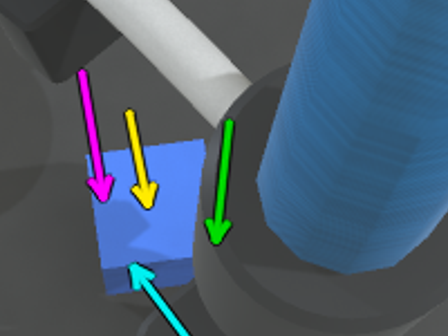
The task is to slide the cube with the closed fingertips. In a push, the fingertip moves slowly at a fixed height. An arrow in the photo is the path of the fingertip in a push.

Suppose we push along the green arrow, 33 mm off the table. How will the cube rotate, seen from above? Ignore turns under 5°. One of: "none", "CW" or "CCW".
CW
